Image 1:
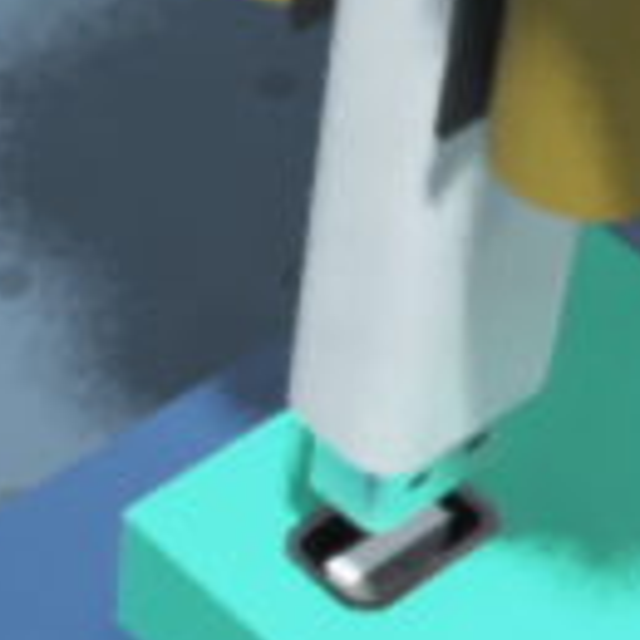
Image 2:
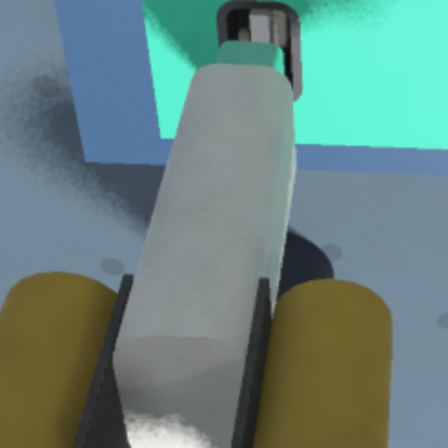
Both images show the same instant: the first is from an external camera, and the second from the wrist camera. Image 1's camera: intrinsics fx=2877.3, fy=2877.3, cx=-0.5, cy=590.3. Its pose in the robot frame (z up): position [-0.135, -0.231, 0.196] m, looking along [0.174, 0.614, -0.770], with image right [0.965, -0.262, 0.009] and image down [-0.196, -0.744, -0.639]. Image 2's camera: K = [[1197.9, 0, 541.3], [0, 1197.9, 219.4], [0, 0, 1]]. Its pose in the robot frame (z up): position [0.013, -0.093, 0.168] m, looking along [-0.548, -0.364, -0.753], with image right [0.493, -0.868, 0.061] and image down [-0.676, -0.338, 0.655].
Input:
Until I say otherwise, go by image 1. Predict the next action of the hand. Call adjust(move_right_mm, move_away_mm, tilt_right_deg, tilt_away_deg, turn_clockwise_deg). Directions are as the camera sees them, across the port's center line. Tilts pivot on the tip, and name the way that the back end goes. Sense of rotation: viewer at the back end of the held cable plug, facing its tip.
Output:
adjust(-0.1, -0.1, 0, 0, 0)
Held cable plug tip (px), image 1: (403, 467)
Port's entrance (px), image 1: (390, 532)
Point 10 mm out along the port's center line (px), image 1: (407, 437)
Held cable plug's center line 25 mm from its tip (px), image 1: (449, 199)
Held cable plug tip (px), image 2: (253, 85)
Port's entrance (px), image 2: (260, 54)
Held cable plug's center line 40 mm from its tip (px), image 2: (202, 328)
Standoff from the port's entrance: 7 mm
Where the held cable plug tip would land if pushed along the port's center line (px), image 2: (260, 53)
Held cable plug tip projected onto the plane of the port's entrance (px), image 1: (391, 532)
